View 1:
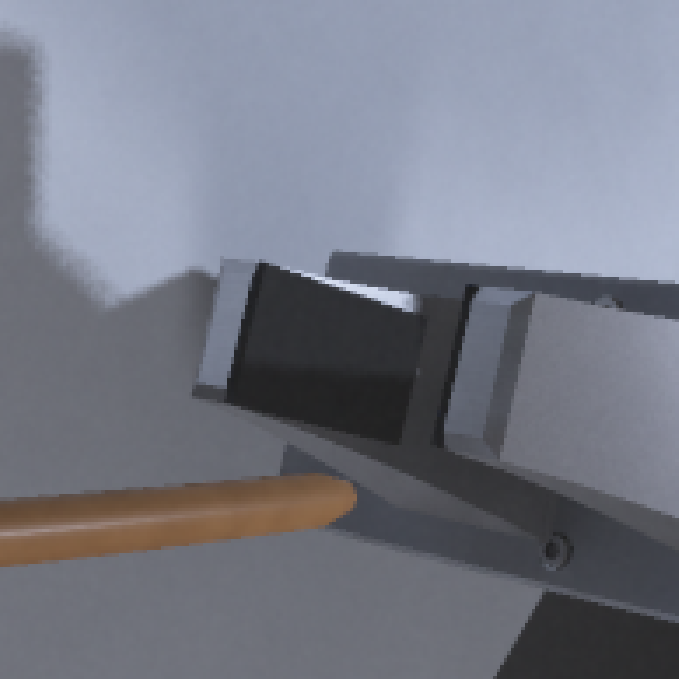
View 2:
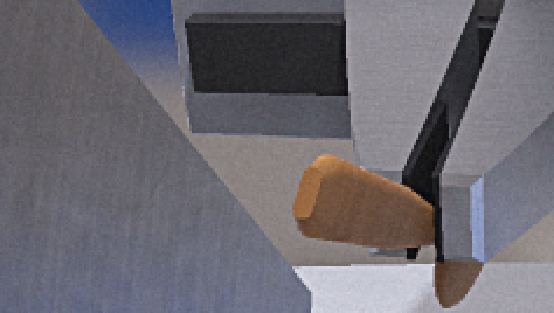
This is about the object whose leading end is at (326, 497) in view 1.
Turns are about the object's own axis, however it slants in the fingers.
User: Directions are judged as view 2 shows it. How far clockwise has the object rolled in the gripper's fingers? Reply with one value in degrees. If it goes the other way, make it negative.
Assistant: 13

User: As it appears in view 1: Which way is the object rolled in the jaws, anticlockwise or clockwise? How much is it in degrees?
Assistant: 13° anticlockwise

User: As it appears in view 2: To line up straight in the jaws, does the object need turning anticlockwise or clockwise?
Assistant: anticlockwise

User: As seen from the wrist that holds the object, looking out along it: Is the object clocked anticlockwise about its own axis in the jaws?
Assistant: yes
